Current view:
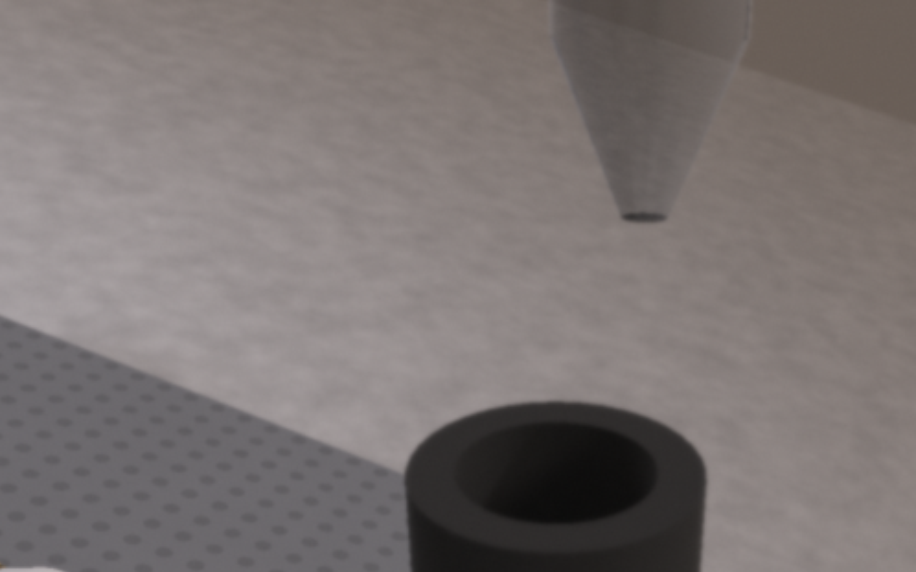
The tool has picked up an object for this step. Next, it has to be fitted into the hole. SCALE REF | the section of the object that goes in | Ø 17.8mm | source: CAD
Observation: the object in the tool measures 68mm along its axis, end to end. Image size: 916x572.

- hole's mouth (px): (556, 470)
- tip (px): (644, 217)
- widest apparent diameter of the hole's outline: 204 px
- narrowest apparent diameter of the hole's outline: 102 px
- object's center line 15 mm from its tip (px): (649, 48)
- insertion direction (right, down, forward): [-0.01, 0.84, 0.54]
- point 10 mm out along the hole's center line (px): (556, 384)
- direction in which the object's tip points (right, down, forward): [-0.01, 0.91, 0.42]
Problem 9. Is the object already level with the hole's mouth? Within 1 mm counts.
no
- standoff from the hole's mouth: 28 mm
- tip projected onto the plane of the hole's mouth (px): (634, 476)
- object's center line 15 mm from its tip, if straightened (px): (650, 52)
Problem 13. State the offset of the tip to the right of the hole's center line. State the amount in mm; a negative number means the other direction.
8
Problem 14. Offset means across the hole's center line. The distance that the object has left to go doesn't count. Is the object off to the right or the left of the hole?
It's off to the right.
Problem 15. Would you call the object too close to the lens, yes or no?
Yes
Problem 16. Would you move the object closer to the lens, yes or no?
No
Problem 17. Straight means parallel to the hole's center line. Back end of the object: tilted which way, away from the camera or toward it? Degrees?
Away from the camera, 7.9°
